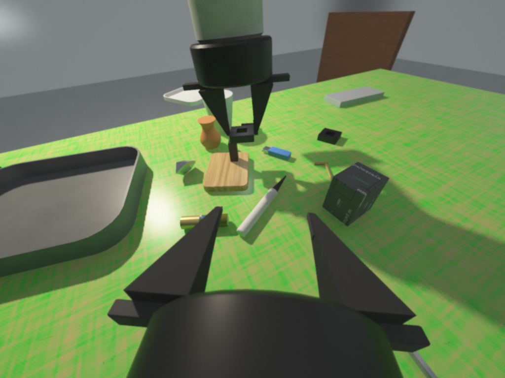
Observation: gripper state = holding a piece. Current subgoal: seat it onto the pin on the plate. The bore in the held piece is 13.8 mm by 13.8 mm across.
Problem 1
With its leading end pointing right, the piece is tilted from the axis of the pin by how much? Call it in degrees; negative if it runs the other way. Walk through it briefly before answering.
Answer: Leading end at (242, 137)
10 mm back along its center line: (241, 130)
If it were straight, that would be at (242, 130)
The difference has a component of 0.3 px left
At about 0.76 px/mm, that's 0.3 / 0.76 = 0.4 mm
Its rear end leans asin(0.4 / 10) = 2° that way, so its leading end points right
So: 2
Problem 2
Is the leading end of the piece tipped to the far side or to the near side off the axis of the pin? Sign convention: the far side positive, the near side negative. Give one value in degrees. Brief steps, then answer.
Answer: If it were straight, the piece would be seen about 61° from end-on
It's seen about 64° from end-on
Its rear end leans 64 - 61 = 3° to the far side, so its leading end points to the near side
So: -3
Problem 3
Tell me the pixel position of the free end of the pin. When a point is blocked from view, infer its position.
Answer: (232, 141)
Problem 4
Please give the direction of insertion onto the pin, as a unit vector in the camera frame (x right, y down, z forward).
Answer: [0.05, 0.72, 0.70]
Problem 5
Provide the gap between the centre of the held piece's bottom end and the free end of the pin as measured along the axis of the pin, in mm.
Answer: 5.5 mm
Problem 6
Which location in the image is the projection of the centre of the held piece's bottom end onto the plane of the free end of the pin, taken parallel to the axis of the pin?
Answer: (243, 141)
